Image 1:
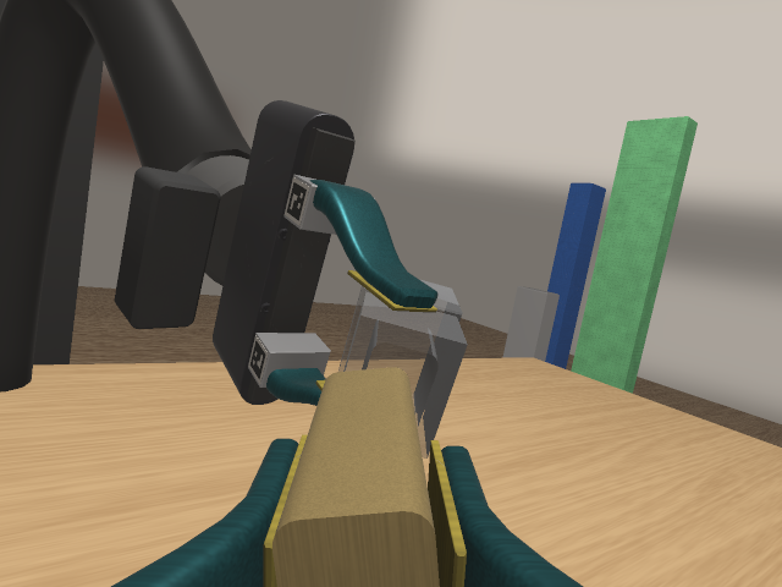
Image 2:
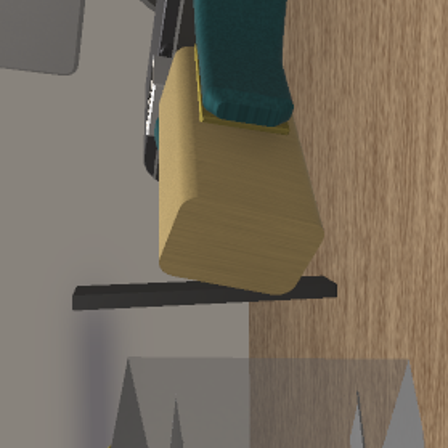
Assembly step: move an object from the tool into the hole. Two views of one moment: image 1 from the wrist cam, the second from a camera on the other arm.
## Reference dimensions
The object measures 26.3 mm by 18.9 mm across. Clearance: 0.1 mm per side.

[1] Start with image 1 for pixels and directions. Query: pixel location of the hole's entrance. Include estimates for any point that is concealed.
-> x=395, y=390
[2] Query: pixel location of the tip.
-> x=370, y=426
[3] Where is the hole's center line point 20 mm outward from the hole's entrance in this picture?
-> x=395, y=428
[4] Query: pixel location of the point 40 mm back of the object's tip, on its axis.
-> x=364, y=549
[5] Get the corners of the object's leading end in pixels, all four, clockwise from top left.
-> x=322, y=373, x=408, y=365, x=417, y=476, x=334, y=483
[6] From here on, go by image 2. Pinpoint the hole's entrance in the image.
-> x=267, y=418
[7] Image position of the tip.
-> x=241, y=250
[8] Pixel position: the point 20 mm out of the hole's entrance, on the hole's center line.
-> x=266, y=317
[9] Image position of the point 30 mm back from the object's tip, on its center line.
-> x=228, y=150
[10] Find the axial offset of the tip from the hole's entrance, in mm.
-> 29.3 mm
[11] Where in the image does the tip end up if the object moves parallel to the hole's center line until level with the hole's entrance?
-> x=236, y=391
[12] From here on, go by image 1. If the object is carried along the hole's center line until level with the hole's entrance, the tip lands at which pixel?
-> x=375, y=369
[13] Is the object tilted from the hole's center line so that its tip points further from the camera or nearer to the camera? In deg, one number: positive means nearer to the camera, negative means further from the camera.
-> -6
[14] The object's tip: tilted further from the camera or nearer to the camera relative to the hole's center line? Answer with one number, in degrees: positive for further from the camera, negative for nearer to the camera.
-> +6
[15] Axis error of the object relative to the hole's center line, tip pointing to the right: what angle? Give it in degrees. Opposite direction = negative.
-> -1
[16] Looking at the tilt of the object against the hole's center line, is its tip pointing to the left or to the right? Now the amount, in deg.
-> Left, 1°
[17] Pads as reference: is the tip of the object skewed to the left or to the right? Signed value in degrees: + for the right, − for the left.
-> 0
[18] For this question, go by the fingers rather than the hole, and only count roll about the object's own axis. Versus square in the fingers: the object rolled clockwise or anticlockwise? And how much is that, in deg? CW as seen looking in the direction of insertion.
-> Anticlockwise, 8°
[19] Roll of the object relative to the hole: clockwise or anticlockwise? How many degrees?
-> Anticlockwise, 21°
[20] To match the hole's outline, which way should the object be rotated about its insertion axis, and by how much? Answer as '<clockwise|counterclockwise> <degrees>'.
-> clockwise 21
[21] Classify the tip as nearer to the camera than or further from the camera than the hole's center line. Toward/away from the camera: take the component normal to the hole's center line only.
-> Nearer
